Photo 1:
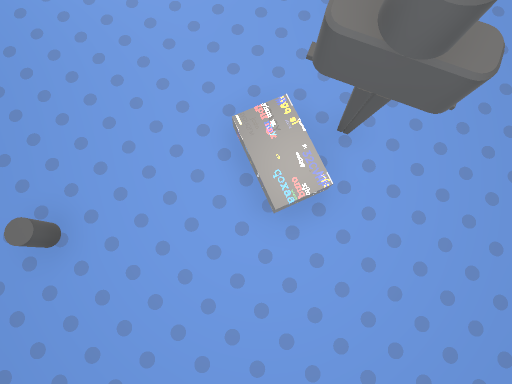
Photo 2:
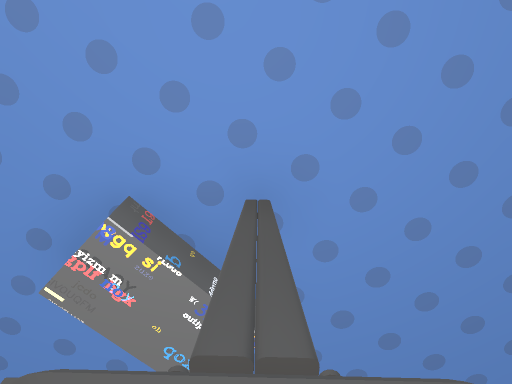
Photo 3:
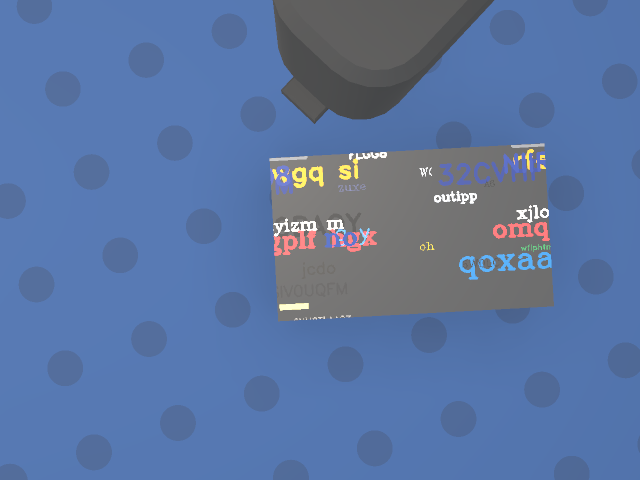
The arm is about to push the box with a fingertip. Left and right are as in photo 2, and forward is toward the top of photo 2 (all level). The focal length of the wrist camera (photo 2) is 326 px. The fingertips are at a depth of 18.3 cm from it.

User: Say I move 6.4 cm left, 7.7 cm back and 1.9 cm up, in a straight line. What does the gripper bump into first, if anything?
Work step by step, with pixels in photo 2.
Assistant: Path of the gripper's tip: (257, 209) to (149, 339)
Height above the table: 0.7 cm to 2.6 cm
After 4.0 cm, a finger hits the box at (198, 287).
Answer: The box

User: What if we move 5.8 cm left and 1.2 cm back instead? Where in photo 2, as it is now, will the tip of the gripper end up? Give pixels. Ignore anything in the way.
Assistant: (156, 228)

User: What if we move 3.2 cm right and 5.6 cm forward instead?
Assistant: (323, 108)

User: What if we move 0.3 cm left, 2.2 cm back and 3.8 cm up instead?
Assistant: (250, 285)

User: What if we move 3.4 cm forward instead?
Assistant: (257, 150)

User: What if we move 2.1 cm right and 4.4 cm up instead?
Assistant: (305, 252)
